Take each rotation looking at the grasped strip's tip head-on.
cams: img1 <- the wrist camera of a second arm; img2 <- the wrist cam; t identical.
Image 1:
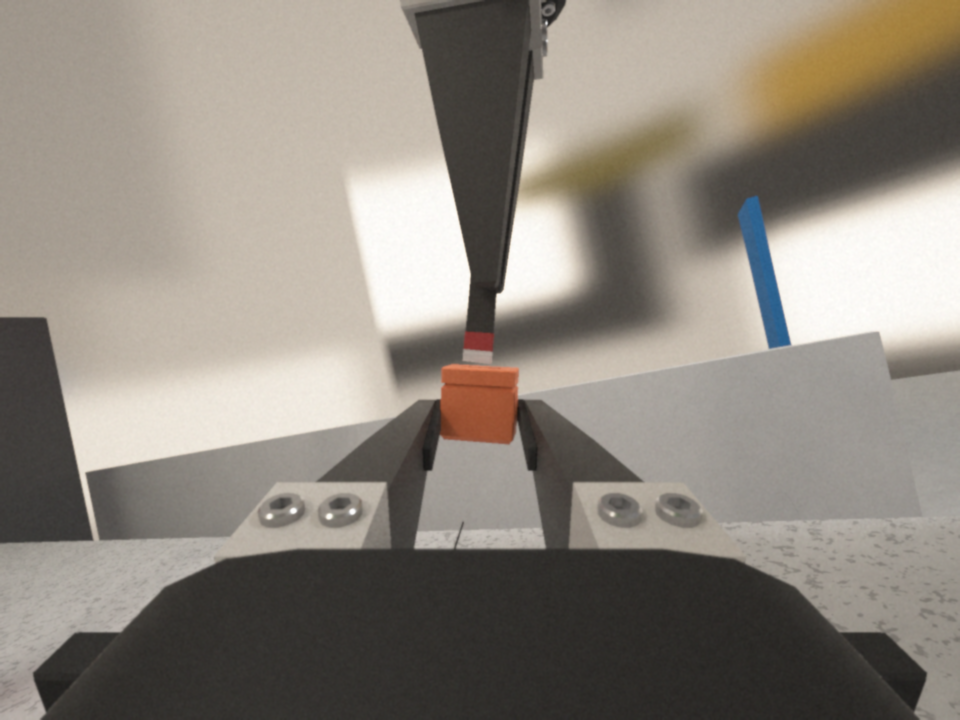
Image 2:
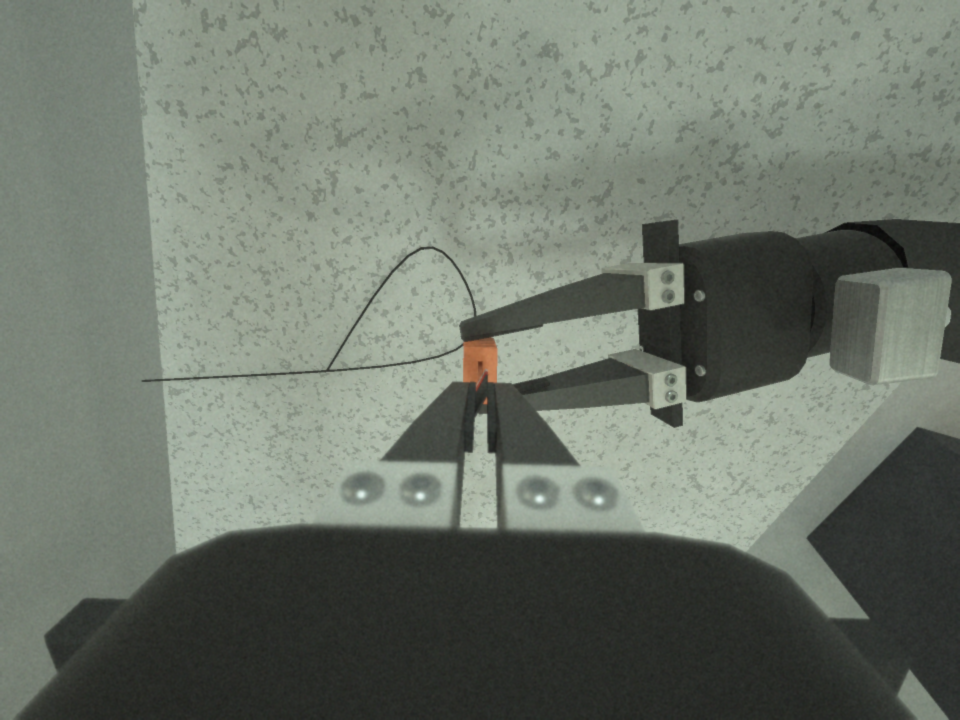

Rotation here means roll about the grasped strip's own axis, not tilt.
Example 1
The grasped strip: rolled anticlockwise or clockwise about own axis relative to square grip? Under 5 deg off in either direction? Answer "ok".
anticlockwise

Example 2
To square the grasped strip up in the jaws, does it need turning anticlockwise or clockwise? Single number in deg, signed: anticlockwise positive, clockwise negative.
-27

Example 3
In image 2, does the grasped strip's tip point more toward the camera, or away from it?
away
